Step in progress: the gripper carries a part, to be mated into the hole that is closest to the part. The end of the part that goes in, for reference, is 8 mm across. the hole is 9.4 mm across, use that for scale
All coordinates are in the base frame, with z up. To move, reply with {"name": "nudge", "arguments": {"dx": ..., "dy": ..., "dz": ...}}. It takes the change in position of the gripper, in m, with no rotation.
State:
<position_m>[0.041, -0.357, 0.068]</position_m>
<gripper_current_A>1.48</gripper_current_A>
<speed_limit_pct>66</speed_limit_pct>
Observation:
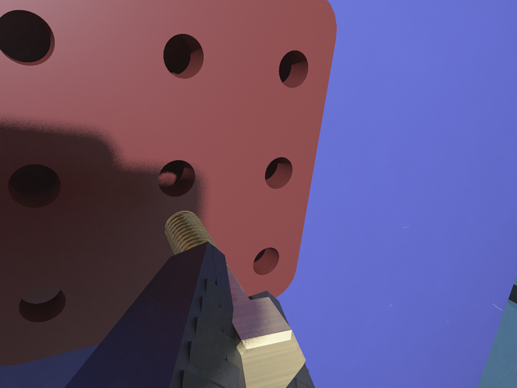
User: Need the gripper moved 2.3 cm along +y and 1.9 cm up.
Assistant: {"name": "nudge", "arguments": {"dx": 0.000, "dy": 0.023, "dz": 0.019}}
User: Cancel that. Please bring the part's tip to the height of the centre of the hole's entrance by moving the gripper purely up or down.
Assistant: {"name": "nudge", "arguments": {"dx": 0.000, "dy": 0.000, "dz": -0.012}}
